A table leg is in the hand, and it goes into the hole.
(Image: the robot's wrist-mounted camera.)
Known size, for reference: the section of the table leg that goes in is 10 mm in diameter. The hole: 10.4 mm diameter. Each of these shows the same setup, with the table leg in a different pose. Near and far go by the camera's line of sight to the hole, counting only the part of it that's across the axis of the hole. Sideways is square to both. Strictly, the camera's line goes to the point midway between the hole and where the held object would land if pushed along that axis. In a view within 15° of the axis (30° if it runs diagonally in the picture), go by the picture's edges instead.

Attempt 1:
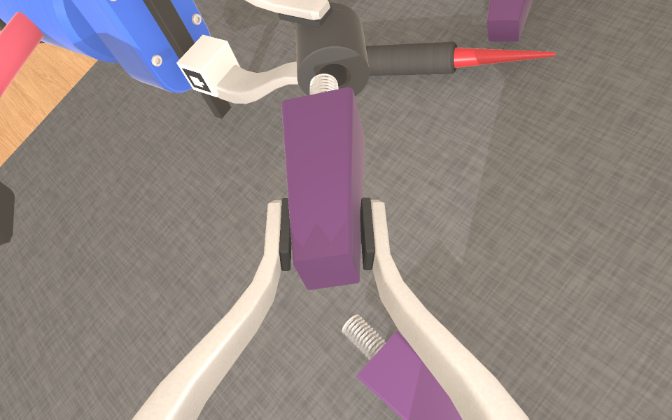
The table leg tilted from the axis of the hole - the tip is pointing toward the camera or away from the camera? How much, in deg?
Away, 6 degrees

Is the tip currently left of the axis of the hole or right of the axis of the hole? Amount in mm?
Left, 3.4 mm

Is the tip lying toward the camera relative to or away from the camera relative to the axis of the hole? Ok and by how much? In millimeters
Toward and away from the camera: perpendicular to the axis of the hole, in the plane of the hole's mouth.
Away, 2.1 mm

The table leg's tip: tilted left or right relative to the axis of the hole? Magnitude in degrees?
Right, 2 degrees

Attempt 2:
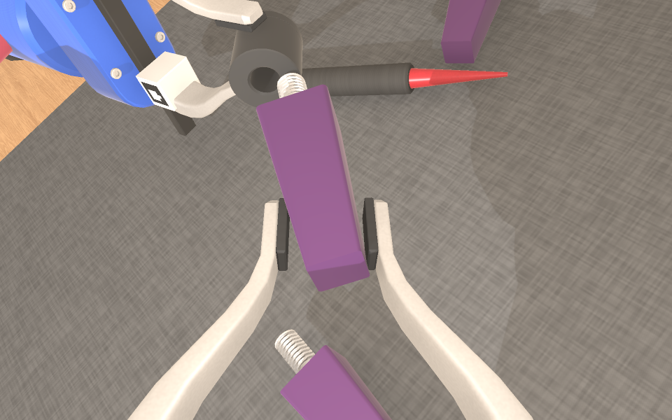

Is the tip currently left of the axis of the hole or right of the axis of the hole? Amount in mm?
Right, 8.8 mm

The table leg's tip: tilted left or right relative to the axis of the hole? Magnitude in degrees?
Left, 11 degrees

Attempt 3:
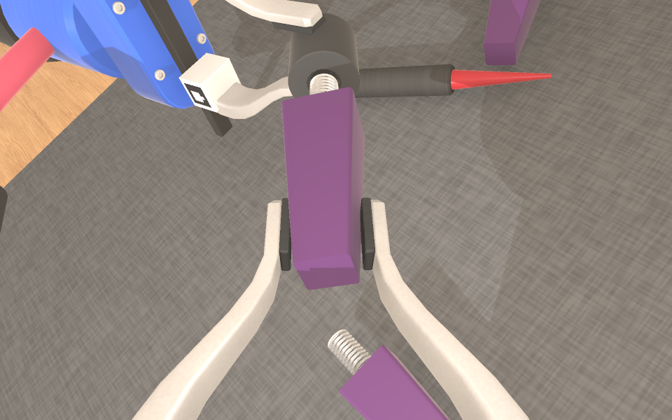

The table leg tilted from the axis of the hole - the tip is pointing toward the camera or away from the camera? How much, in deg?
0 degrees

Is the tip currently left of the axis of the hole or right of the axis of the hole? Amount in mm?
0.0 mm

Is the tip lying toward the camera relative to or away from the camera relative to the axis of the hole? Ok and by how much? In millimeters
0.0 mm

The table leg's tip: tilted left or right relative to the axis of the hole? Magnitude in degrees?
0 degrees

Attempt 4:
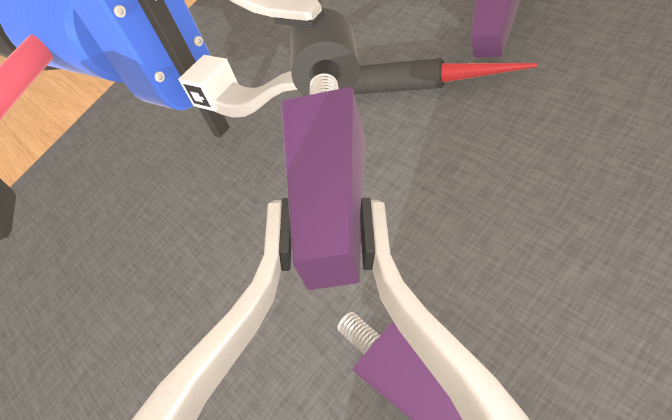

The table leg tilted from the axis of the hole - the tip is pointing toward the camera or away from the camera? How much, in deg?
Toward, 1 degree

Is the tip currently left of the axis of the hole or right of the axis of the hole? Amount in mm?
Left, 1.0 mm

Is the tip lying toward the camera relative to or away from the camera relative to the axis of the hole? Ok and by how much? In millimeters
Toward, 2.4 mm

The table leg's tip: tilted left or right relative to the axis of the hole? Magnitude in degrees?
Right, 3 degrees

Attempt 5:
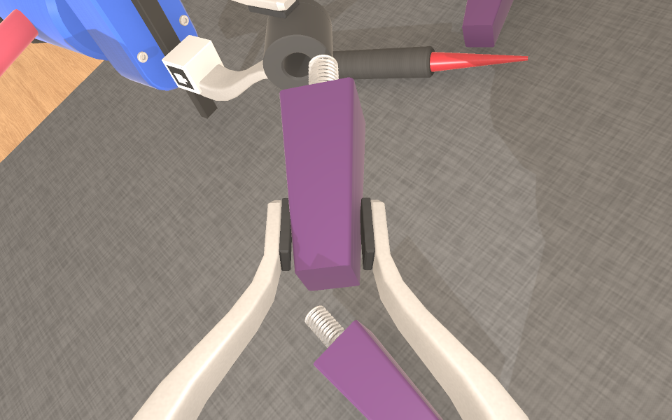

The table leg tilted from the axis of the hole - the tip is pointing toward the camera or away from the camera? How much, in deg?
Toward, 6 degrees

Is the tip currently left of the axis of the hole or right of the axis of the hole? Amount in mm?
Right, 8.5 mm

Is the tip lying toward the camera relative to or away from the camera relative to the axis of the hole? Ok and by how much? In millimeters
Toward, 7.5 mm

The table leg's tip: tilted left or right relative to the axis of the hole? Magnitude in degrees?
0 degrees

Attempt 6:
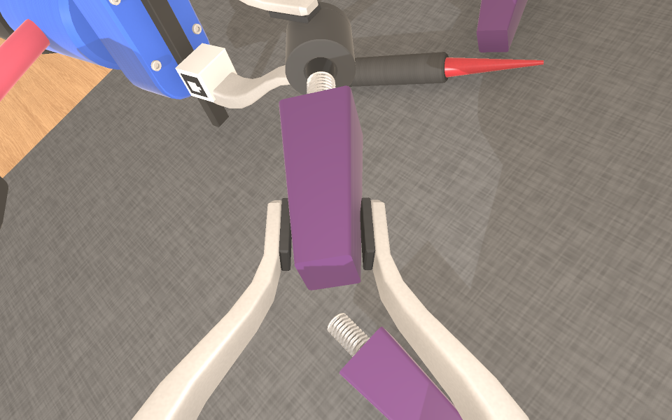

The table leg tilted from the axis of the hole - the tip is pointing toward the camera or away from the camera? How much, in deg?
0 degrees

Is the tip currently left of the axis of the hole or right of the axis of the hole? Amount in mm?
0.0 mm

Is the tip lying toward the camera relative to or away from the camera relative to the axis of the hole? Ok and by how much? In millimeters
Toward, 0.1 mm

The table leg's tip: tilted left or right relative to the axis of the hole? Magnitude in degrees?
0 degrees

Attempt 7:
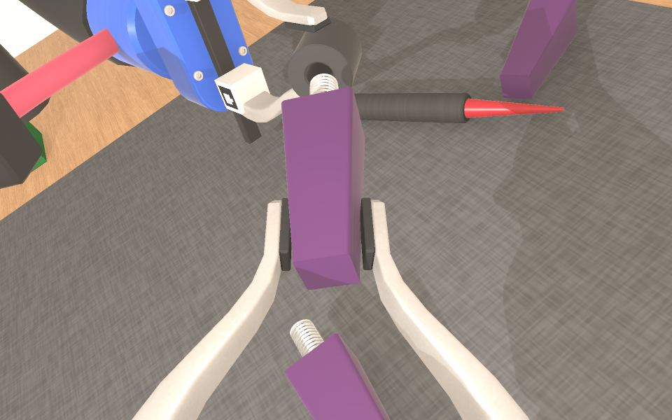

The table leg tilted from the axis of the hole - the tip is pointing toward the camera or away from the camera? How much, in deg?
Toward, 3 degrees

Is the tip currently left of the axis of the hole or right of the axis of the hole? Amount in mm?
Right, 2.5 mm

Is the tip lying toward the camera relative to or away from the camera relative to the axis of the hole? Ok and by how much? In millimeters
Toward, 5.5 mm

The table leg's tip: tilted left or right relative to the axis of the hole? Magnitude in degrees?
Left, 14 degrees

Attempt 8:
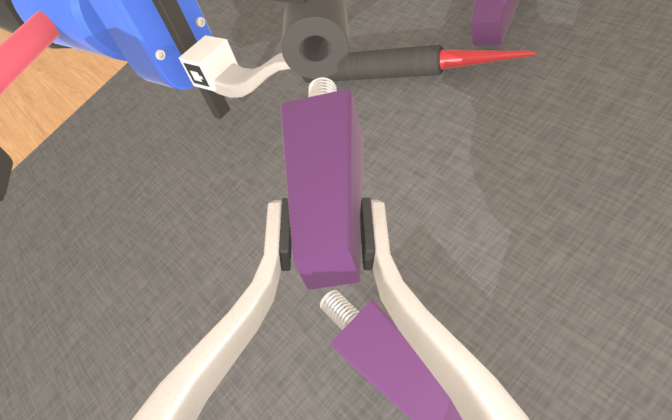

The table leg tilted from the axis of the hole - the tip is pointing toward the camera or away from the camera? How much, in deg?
0 degrees

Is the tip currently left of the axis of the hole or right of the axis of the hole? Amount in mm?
Right, 2.3 mm

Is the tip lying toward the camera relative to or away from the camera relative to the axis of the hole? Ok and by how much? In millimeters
Away, 4.1 mm

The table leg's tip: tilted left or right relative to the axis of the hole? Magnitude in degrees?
0 degrees
